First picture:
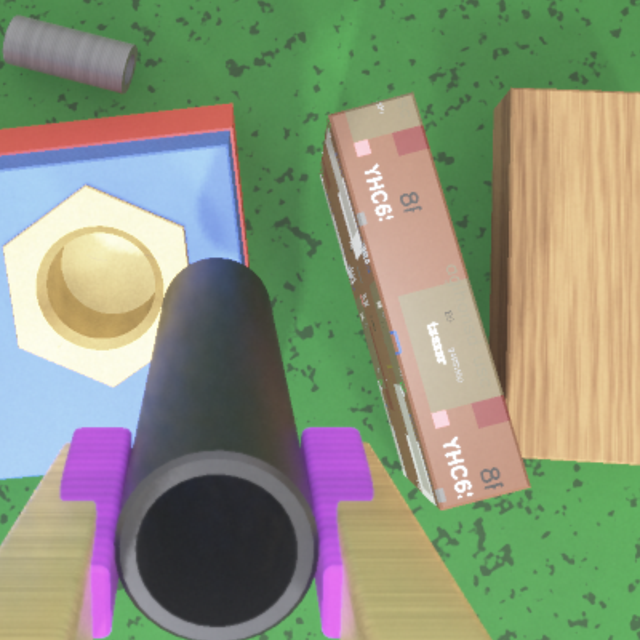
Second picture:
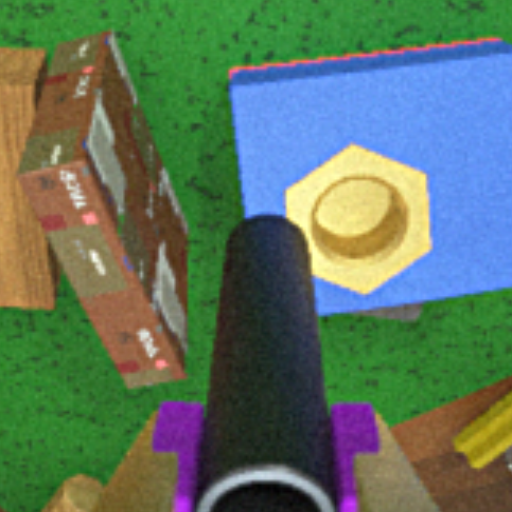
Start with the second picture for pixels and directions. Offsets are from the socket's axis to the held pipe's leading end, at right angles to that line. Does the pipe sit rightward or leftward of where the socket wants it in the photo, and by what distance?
Leftward, 25.6 mm
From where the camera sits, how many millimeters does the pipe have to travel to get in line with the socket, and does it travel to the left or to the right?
25.6 mm, to the right
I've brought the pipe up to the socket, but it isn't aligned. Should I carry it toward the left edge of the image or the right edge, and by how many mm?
The right edge, 25.6 mm
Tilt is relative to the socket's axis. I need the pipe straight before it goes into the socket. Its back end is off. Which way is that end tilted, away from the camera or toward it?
Away from the camera.
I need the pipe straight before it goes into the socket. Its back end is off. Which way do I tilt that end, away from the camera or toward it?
Toward the camera.
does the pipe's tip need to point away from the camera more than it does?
yes
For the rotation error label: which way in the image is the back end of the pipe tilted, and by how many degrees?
Left, 2°
